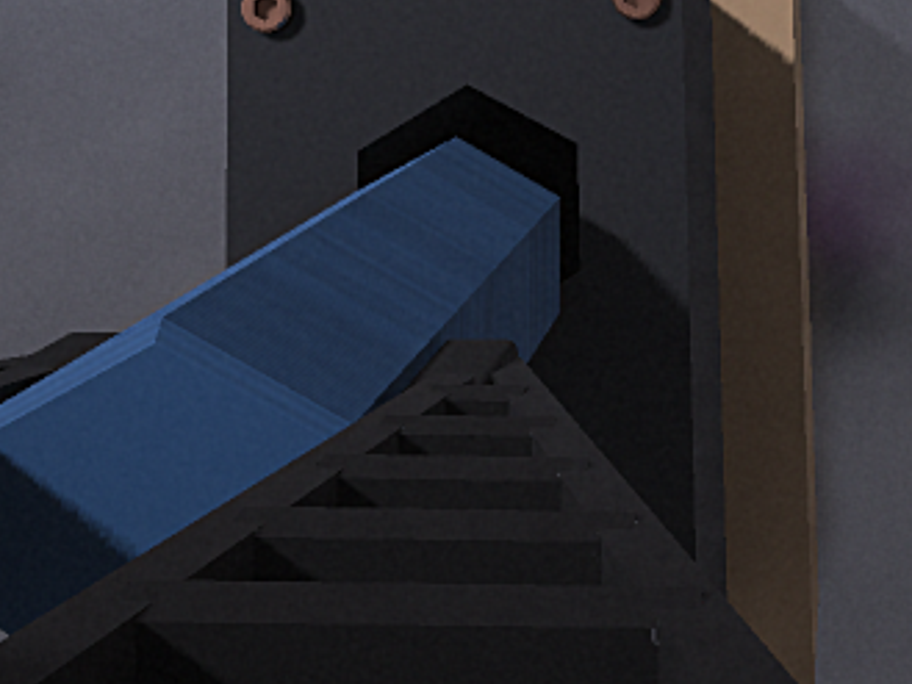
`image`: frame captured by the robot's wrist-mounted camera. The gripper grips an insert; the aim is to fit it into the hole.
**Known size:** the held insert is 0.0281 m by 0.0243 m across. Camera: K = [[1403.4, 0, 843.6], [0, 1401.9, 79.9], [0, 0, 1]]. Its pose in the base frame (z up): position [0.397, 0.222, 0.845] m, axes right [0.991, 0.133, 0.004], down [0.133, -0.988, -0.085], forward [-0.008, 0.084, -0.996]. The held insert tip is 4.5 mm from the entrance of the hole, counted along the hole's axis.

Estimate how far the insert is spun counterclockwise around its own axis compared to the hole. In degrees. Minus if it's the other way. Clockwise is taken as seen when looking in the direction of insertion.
-3
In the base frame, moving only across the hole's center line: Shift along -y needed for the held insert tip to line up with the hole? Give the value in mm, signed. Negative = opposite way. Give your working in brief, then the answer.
Move right ≈ -0.2 mm, along [0.99, 0.13, 0.00]
Move toward the bottom of the picture ≈ -4.7 mm, along [0.13, -0.99, 0.00]
y: -0.2 × 0.13 + -4.7 × -0.99 = 4.6 mm
Answer: -4.6
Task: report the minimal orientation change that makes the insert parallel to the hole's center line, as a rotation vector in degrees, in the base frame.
[-11, -3, 0]
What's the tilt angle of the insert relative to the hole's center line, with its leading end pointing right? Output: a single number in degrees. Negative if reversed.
-1
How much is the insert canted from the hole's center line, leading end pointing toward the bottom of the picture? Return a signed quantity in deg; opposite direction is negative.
-11
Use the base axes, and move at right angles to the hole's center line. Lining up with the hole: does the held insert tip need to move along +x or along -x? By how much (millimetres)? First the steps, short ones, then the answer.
Move right ≈ -0.2 mm, along [0.99, 0.13, 0.00]
Move toward the bottom of the picture ≈ -4.7 mm, along [0.13, -0.99, 0.00]
x: -0.2 × 0.99 + -4.7 × 0.13 = -0.8 mm
Answer: 0.8 mm -x
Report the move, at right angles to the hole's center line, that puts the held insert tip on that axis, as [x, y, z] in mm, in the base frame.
[-0.9, 4.7, 0.0]
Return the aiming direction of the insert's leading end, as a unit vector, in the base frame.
[-0.04, 0.19, -0.98]
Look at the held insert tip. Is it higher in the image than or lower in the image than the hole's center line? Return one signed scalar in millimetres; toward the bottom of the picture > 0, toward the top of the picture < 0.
+4.7
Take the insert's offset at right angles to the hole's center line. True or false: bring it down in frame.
False
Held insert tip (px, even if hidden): (459, 250)
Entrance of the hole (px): (468, 210)
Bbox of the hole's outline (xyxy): [357, 91, 579, 332]
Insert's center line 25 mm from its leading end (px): (398, 308)
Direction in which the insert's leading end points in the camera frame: [-0.02, -0.12, 0.99]
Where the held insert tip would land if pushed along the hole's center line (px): (469, 249)
